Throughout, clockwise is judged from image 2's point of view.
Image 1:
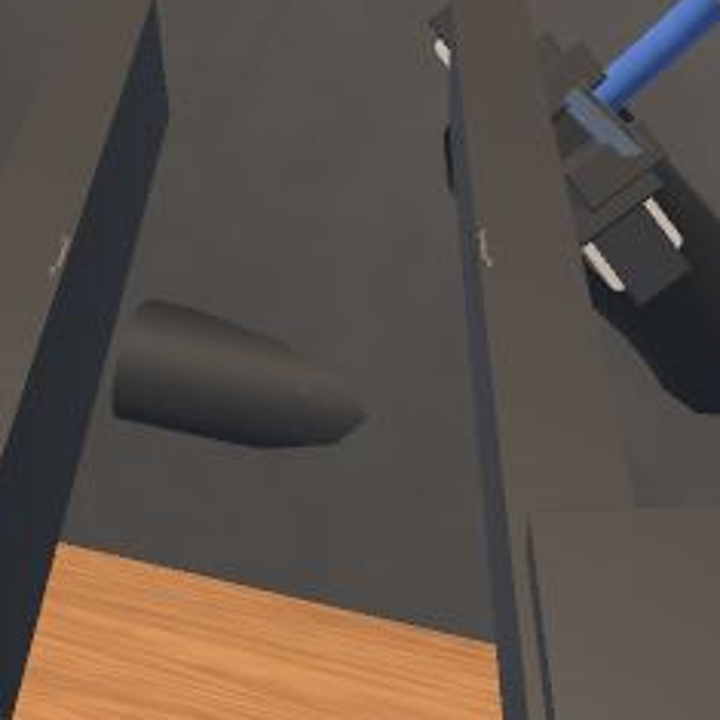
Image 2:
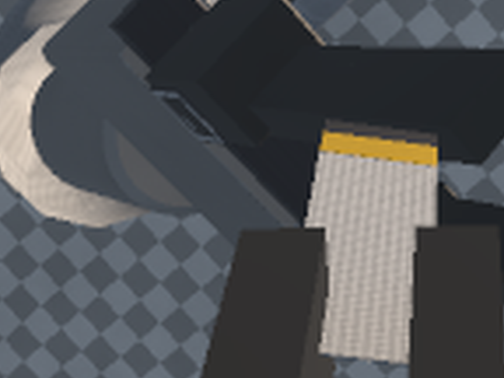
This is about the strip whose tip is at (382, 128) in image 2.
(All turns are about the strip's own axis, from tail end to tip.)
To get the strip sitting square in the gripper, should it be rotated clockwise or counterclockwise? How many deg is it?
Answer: Counterclockwise, 9°
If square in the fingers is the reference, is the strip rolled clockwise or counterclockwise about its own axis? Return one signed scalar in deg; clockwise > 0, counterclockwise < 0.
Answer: +9
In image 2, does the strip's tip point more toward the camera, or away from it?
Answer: Away
